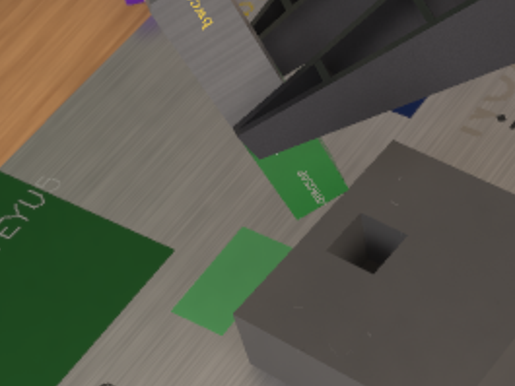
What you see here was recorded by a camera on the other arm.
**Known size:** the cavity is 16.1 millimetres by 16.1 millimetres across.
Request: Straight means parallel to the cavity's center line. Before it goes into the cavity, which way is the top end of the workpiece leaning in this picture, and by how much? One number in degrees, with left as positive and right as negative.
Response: 16°
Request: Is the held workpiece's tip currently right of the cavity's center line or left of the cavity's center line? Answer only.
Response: Left
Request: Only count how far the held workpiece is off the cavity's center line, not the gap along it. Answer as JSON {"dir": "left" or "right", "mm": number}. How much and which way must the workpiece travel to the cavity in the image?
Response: {"dir": "right", "mm": 10.5}
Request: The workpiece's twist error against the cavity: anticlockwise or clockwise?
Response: The twist error is clockwise.
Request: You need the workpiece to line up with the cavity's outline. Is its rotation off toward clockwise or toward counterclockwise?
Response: It's off toward clockwise.
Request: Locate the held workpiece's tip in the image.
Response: (315, 188)
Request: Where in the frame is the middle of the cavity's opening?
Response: (366, 243)
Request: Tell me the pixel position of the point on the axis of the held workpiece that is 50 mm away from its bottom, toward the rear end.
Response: (218, 42)
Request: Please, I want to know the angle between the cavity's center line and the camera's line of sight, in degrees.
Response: 42°
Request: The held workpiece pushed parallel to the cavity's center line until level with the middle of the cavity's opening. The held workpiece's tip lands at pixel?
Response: (328, 247)
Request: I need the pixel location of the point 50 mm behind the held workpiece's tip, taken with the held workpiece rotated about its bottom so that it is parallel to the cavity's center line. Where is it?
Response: (280, 24)
